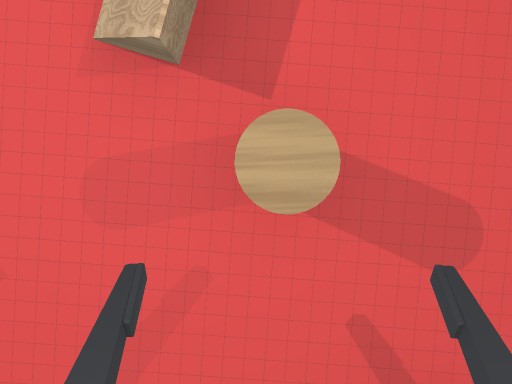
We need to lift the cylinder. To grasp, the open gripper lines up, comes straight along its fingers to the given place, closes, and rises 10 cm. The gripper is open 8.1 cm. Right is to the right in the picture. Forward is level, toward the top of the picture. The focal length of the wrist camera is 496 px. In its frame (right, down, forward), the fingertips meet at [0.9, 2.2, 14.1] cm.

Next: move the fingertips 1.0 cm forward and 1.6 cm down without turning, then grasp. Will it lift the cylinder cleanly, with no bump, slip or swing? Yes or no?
No

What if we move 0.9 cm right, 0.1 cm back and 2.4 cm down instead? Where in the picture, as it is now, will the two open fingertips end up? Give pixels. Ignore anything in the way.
[188, 257] and [432, 258]

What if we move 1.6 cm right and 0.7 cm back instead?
[202, 295] and [486, 296]
